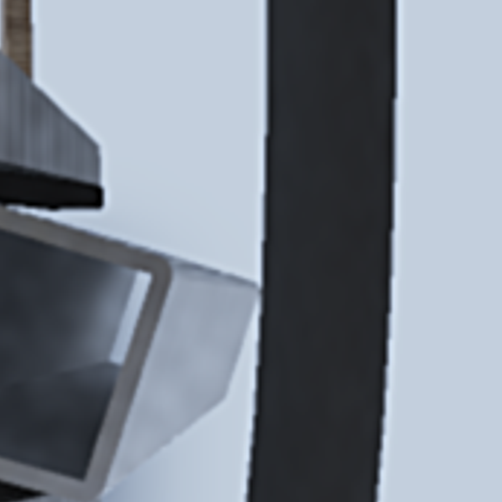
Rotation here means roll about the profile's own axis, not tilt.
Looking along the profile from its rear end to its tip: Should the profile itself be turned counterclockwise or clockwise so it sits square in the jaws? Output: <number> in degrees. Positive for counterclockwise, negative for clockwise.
18
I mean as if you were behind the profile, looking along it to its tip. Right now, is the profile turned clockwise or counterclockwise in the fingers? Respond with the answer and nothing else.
clockwise
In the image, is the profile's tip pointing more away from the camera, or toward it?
away
